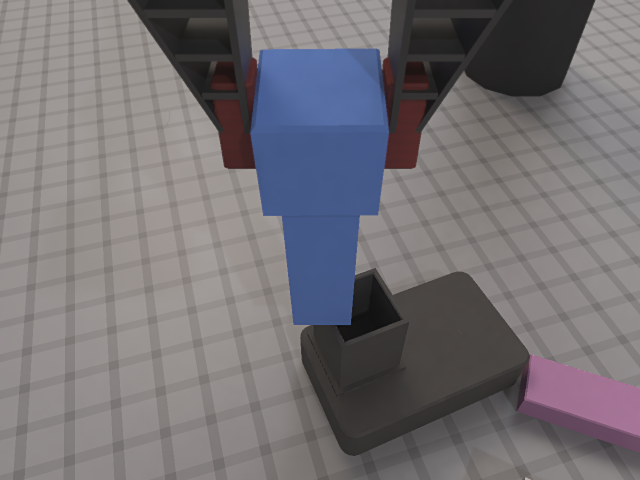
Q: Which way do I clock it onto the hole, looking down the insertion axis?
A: Counterclockwise
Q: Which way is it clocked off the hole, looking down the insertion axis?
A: Clockwise
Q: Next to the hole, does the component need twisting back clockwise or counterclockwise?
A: counterclockwise
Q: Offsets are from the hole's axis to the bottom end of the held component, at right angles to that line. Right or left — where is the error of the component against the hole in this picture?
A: Left
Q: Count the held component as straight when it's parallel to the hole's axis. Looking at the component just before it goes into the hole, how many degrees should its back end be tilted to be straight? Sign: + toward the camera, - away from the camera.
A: -5°
